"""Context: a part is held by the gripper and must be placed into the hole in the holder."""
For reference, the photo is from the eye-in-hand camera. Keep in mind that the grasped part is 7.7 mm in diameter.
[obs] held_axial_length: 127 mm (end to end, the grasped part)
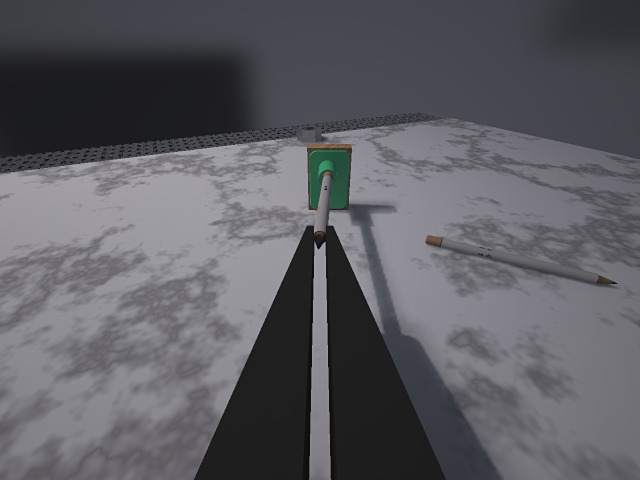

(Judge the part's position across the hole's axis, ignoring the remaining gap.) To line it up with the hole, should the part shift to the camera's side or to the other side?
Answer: the other side

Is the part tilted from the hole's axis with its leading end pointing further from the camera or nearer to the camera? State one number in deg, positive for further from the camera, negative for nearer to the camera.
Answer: 5

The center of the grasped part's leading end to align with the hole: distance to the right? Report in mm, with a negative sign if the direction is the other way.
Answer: 0

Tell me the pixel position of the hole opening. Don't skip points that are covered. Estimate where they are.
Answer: [327, 178]

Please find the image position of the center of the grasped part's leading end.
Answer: [327, 175]

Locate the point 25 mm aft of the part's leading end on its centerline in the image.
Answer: [326, 184]

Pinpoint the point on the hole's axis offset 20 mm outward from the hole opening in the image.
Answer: [328, 187]

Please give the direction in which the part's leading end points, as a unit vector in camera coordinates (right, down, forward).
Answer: [0.06, -0.47, 0.88]

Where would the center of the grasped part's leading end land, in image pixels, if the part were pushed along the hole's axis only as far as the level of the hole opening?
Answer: [327, 175]

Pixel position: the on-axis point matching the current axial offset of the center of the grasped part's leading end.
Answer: [327, 178]

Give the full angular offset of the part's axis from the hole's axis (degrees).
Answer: 6°
